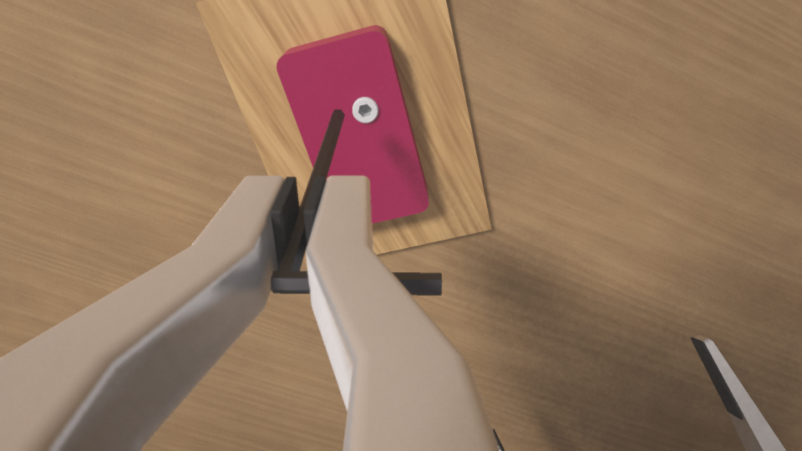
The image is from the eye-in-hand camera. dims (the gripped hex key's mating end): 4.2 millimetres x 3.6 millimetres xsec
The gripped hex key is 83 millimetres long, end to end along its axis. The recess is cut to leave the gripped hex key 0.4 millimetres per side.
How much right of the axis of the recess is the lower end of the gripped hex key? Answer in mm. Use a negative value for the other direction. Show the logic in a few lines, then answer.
Leading end at (338, 114), recess at (365, 111)
Gap along the axis ≈ 21.9 mm
Pushed straight in, it lands at (345, 94)
Its miss has a component of 23.6 px left
Scale that way ≈ 2.89 px/mm
Offset = 23.6 / 2.89 = 8.2 mm
=> -8.2
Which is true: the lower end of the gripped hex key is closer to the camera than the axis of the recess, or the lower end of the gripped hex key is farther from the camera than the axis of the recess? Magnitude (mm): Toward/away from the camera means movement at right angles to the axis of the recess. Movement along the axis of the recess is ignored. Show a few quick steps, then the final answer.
Leading end at (338, 114), recess at (365, 111)
Gap along the axis ≈ 21.9 mm
Pushed straight in, it lands at (345, 94)
Its miss has a component of 9.8 px closer to the camera
Scale that way ≈ 2.79 px/mm
Offset = 9.8 / 2.79 = 3.5 mm
=> closer, 3.5 mm
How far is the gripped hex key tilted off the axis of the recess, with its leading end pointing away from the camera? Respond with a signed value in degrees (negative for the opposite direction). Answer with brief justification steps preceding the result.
Leading end at (338, 114)
50 mm back along its center line: (312, 196)
If it were straight, that would be at (315, 183)
The difference has a component of 13.5 px farther from the camera
At about 3.9 px/mm, that's 13.5 / 3.9 = 3.5 mm
Its back end leans asin(3.5 / 50) = 4° that way, so its leading end points closer to the camera
=> -4
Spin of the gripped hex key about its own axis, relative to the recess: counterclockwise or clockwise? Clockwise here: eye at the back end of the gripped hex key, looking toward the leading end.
clockwise
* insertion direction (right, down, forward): [0.00, -0.50, 0.87]
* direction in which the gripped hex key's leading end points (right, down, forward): [0.02, -0.55, 0.83]
